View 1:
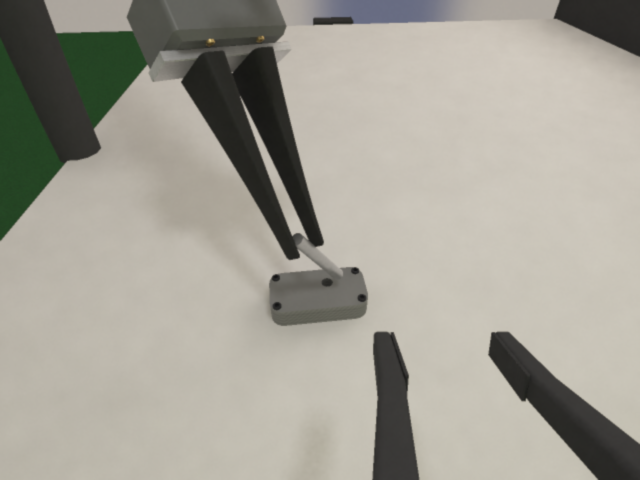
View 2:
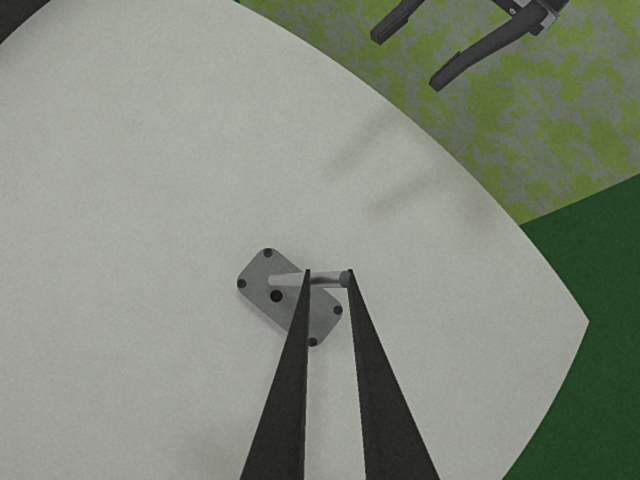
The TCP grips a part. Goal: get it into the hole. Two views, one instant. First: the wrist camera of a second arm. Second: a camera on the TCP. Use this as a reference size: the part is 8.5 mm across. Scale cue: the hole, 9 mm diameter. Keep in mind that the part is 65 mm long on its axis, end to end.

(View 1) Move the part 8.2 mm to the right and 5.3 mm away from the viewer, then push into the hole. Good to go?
No. That move goes the wrong way. Tilt the part's tail end 23.8 degrees to the right and 22.9 degrees away from the viewer, pivoting on its bottom. Move the part 8.2 mm to the left and 5.3 mm away from the viewer. Then slide it straight in.
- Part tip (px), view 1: (337, 274)
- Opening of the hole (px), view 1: (327, 282)
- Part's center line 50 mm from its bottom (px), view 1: (307, 248)
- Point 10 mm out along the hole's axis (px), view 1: (327, 273)
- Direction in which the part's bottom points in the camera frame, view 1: [0.43, 0.40, 0.81]
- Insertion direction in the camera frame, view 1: [0.01, 0.75, 0.66]
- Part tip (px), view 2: (273, 280)
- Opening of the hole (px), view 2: (276, 296)
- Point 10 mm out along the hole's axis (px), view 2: (276, 295)
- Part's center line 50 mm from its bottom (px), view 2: (324, 279)
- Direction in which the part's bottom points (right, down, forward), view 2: [-0.65, 0.11, 0.76]
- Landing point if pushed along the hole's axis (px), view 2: (274, 282)
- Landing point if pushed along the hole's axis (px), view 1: (337, 287)
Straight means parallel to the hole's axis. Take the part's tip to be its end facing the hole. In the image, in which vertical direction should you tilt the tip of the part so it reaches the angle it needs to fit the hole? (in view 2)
Down
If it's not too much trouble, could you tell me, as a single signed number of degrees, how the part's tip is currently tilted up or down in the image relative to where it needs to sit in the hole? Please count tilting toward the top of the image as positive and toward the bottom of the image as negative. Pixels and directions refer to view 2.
+3.2°
